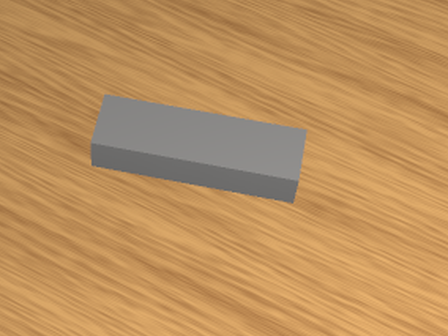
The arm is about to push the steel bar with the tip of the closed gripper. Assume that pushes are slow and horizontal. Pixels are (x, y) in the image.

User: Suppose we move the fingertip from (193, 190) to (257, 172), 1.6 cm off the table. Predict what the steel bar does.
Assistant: It slides, and turns counterclockwise by about 15° (seen from above).
